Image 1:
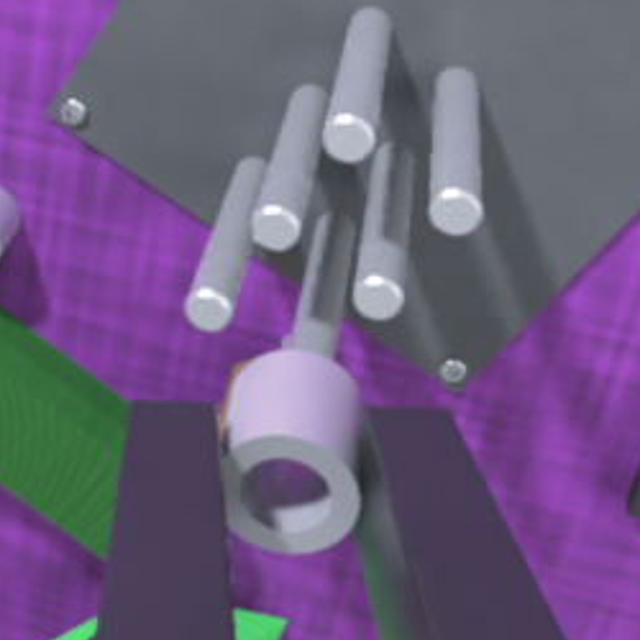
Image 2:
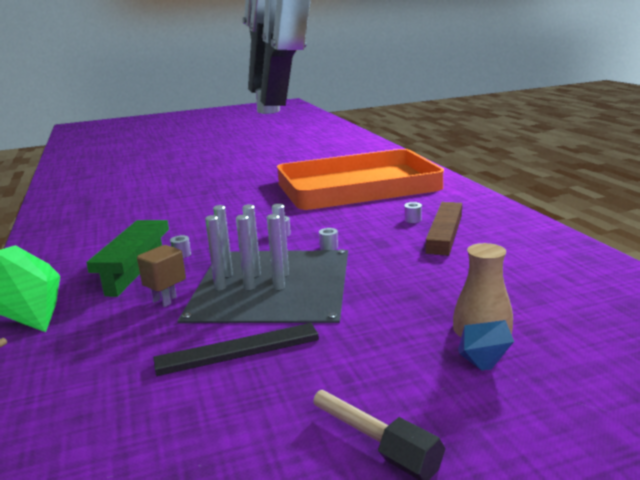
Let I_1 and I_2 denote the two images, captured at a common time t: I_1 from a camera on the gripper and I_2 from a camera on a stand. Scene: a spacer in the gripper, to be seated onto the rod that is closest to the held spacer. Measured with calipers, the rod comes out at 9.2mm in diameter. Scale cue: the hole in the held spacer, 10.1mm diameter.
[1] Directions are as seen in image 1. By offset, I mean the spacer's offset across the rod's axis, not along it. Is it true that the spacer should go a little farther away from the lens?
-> No
